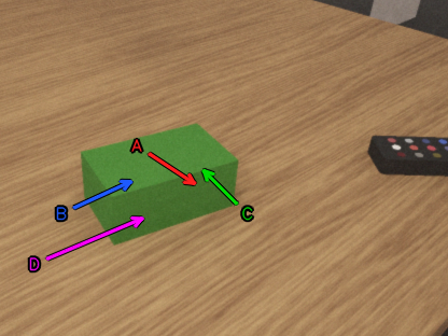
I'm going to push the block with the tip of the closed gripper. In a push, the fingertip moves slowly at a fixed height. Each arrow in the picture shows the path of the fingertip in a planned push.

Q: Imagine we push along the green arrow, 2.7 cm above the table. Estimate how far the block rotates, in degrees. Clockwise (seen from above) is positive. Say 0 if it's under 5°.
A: -31
